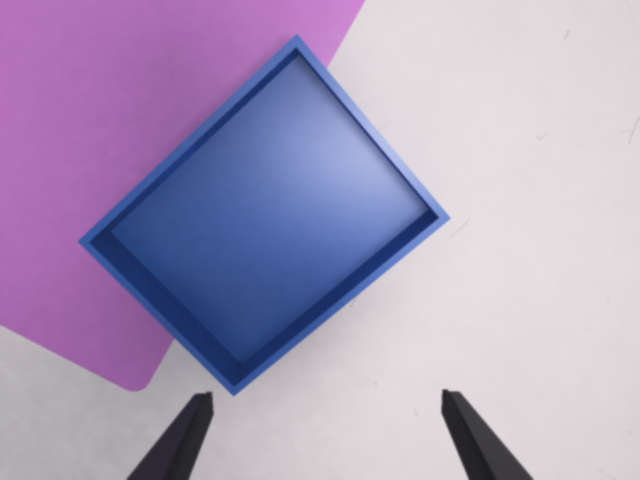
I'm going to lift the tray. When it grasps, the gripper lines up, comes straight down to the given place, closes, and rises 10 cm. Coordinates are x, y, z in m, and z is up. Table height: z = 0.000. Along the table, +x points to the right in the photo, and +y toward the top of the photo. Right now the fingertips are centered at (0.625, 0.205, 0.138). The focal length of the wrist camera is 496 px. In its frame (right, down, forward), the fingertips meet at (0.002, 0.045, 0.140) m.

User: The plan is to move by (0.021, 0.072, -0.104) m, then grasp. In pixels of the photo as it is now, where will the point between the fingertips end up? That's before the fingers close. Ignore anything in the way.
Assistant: (373, 135)

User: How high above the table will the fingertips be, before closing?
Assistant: 0.034 m

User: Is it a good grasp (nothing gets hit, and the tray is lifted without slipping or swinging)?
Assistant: No.

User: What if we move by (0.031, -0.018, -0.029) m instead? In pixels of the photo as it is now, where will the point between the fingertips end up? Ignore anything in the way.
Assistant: (416, 404)

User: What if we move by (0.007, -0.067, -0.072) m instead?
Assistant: (341, 449)

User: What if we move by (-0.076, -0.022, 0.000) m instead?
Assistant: (67, 467)

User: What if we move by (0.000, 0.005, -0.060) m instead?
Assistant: (326, 309)
